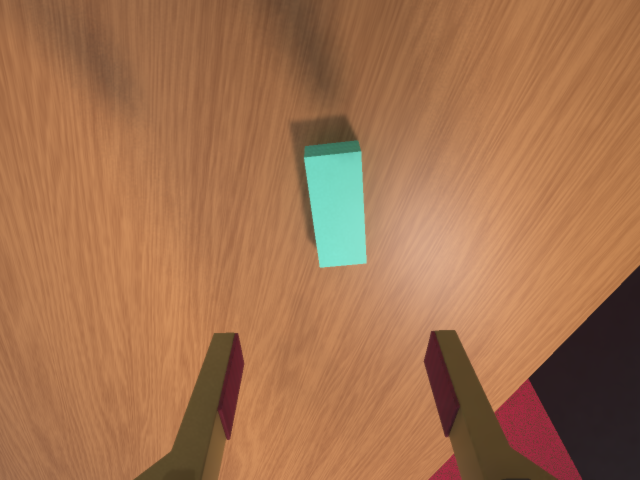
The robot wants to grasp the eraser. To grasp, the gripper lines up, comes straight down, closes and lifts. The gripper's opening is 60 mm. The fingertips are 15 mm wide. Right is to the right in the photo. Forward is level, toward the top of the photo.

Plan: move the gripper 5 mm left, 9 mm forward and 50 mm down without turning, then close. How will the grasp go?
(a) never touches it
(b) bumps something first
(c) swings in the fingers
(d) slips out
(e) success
a
